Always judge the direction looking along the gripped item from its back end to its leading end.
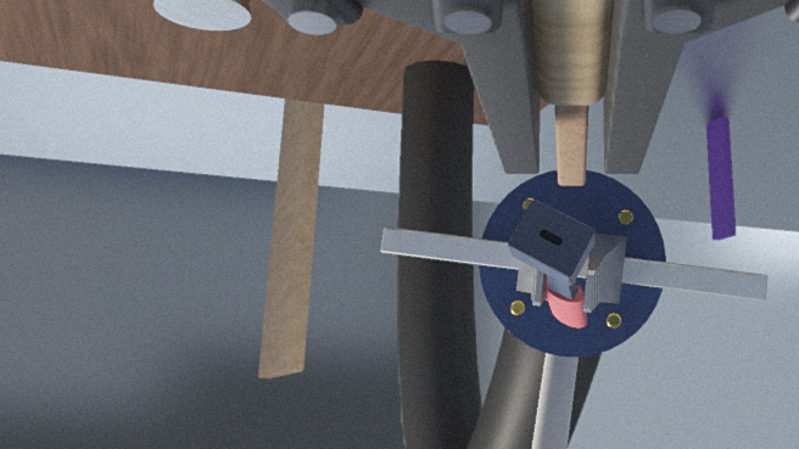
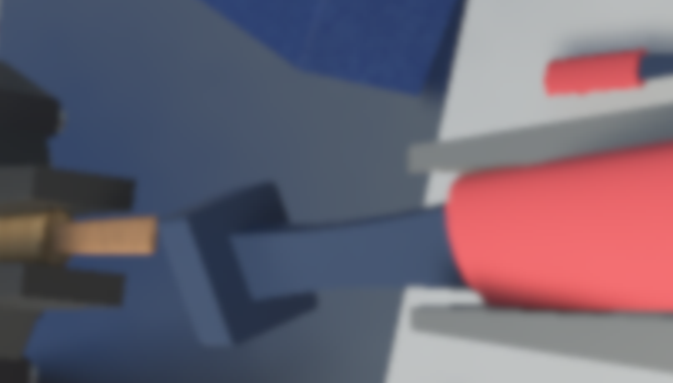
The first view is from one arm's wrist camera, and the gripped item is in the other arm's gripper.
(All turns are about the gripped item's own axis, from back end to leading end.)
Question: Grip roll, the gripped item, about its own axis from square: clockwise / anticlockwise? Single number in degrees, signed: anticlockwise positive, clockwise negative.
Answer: +21
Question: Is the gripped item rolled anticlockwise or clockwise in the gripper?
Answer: Anticlockwise
